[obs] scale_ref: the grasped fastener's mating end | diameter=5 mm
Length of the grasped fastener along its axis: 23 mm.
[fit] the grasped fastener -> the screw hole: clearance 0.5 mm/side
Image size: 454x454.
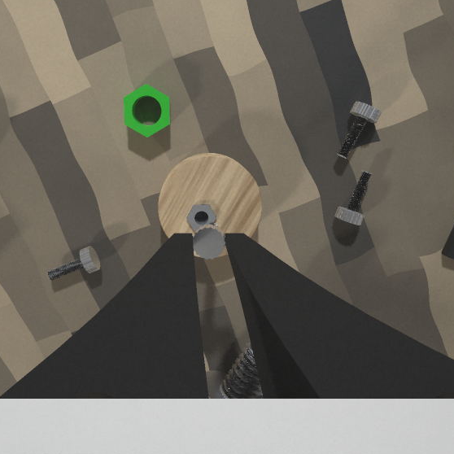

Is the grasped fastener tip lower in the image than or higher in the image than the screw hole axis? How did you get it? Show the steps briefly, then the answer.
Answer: Tip at (212, 228), screw hole at (201, 218)
Gap along the axis ≈ 14.7 mm
Pushed straight in, it lands at (210, 220)
Its miss has a component of 2.2 px down in the image
Scale that way ≈ 2.25 px/mm
Offset = 2.2 / 2.25 = 1.0 mm
Answer: lower

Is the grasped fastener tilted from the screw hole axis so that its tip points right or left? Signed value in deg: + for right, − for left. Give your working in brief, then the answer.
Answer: Tip at (212, 228)
20 mm back along its center line: (209, 241)
If it were straight, that would be at (215, 241)
The difference has a component of 6.3 px left
At about 2.75 px/mm, that's 6.3 / 2.75 = 2.3 mm
Its back end leans asin(2.3 / 20) = 7° that way, so its tip points right
Answer: 7

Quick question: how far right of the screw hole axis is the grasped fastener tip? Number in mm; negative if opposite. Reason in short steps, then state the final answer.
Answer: Tip at (212, 228), screw hole at (201, 218)
Gap along the axis ≈ 14.7 mm
Pushed straight in, it lands at (210, 220)
Its miss has a component of 9.1 px right
Scale that way ≈ 2.3 px/mm
Offset = 9.1 / 2.3 = 4.0 mm
Answer: 4.0

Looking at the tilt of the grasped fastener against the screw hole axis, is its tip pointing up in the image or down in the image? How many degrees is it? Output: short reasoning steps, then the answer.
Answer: Tip at (212, 228)
20 mm back along its center line: (209, 241)
If it were straight, that would be at (215, 241)
The difference has a component of 0.0 px up in the image
At about 2.66 px/mm, that's 0.0 / 2.66 = 0.0 mm
Its back end leans asin(0.0 / 20) = 0° that way
Answer: 0 deg
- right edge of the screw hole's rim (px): (208, 218)
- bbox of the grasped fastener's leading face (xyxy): [206, 222, 218, 233]
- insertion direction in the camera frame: [0.00, -0.24, 0.97]
